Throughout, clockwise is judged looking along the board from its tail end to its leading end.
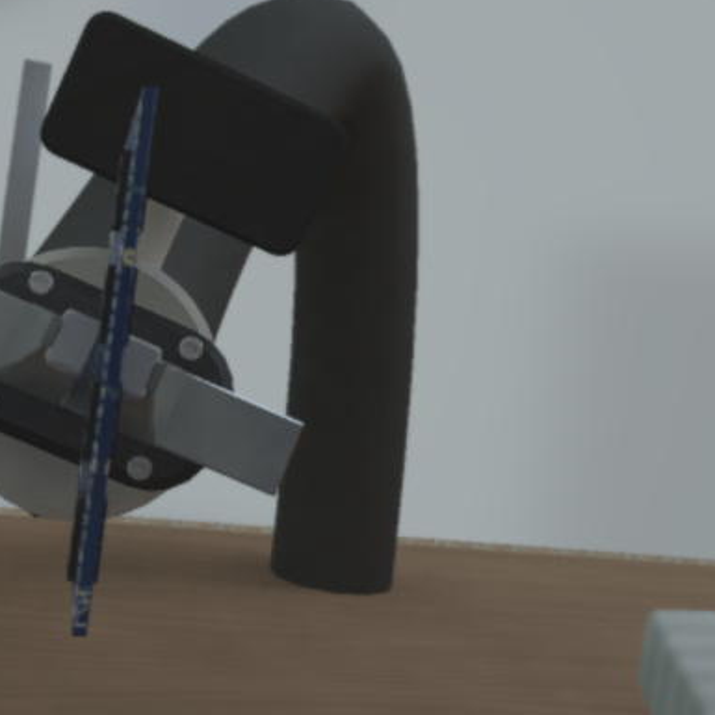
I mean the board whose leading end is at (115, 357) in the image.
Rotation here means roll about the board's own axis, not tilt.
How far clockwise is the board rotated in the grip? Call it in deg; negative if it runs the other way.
17
